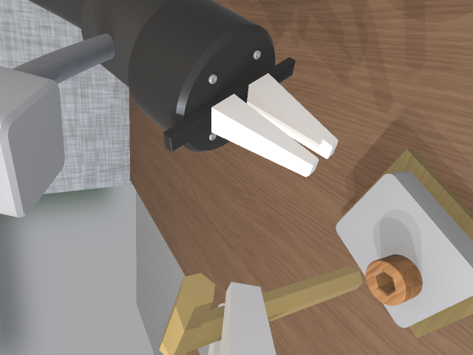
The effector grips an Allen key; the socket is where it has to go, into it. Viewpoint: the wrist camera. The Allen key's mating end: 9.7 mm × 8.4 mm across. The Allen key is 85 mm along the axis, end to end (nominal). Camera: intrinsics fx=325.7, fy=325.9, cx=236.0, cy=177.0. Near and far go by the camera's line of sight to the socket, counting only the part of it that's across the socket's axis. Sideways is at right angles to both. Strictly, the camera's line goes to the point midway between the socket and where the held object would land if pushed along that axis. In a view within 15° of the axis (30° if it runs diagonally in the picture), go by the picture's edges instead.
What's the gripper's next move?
Turn the Allen key 7.0° clockwise, as seen from its tail end. Shift the Allen key 7 mm toward the bottom of the picture and 5 mm away from the viewer. Then slide it straight in.
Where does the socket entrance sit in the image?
(384, 282)
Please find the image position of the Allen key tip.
(354, 277)
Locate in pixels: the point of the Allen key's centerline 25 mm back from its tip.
(311, 291)
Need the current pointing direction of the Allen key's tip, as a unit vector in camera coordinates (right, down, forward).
[0.86, -0.08, 0.51]
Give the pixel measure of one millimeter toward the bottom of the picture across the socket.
2.4
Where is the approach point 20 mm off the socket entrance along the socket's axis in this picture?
(354, 294)
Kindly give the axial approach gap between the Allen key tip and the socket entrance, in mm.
20
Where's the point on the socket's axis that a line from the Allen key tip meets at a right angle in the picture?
(353, 295)
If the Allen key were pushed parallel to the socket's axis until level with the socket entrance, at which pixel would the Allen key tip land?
(384, 266)
